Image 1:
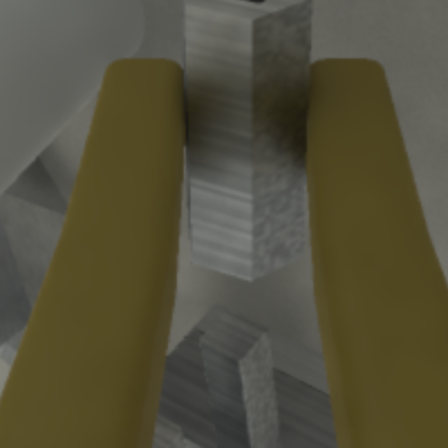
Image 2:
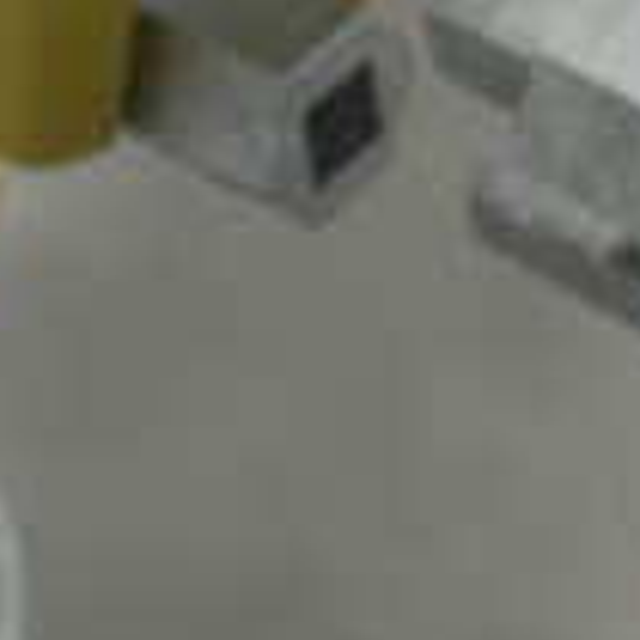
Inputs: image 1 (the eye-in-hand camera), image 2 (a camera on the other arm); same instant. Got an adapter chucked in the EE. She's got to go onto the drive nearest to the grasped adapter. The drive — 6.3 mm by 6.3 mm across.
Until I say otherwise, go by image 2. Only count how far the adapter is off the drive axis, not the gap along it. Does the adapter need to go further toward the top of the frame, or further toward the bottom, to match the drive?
Further toward the top

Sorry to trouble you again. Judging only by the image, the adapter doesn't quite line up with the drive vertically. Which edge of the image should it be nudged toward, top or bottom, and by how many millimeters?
Top, 2 mm

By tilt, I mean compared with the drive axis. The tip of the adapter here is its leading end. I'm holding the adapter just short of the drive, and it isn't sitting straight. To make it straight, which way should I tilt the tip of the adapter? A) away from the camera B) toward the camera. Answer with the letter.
A

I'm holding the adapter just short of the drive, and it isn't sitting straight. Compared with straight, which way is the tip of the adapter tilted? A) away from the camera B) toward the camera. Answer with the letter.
B

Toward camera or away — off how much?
4 mm away from the camera.

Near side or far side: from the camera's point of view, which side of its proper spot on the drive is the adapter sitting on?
Far side

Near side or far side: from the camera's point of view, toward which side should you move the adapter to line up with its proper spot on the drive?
Near side

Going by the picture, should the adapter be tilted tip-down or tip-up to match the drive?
tip-down
